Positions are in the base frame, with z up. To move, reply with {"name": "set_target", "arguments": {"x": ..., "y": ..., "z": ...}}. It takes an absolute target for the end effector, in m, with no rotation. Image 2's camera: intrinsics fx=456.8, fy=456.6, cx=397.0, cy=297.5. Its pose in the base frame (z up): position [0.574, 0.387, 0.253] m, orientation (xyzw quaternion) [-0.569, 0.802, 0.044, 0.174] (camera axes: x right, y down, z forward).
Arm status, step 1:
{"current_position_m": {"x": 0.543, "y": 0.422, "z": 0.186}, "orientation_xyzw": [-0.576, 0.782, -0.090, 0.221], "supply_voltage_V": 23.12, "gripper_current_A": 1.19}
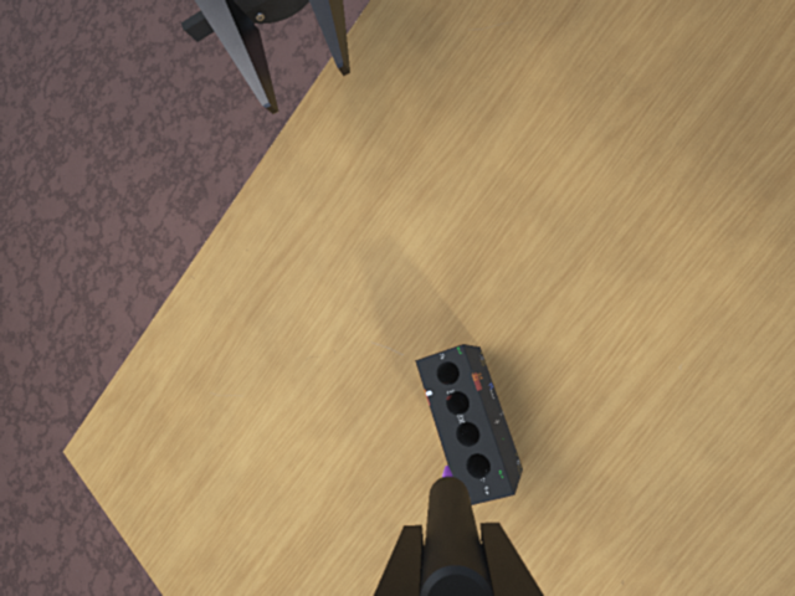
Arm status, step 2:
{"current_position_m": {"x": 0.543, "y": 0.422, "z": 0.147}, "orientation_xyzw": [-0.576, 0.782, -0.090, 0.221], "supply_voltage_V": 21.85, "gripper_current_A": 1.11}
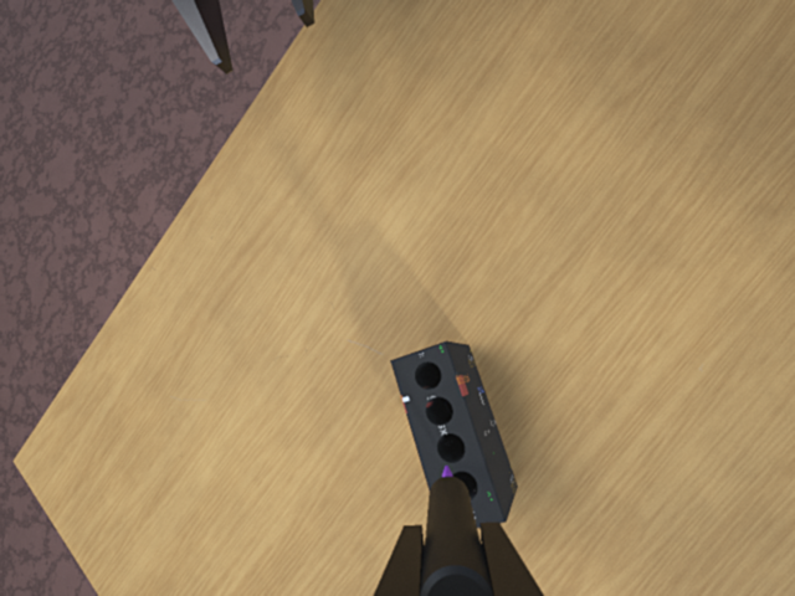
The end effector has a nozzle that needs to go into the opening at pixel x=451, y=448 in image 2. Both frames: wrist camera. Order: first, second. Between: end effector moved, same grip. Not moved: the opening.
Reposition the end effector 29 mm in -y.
{"name": "set_target", "arguments": {"x": 0.543, "y": 0.393, "z": 0.147}}
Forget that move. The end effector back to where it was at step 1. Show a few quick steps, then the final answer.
Now at {"x": 0.543, "y": 0.422, "z": 0.147}
Move by {"x": 0.000, "y": 0.000, "z": 0.039}
x: 0.543 + 0.000 = 0.543
y: 0.422 + 0.000 = 0.422
z: 0.147 + 0.039 = 0.186
So: {"name": "set_target", "arguments": {"x": 0.543, "y": 0.422, "z": 0.186}}
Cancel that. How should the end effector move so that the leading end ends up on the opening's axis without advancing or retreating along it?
{"name": "set_target", "arguments": {"x": 0.549, "y": 0.419, "z": 0.147}}
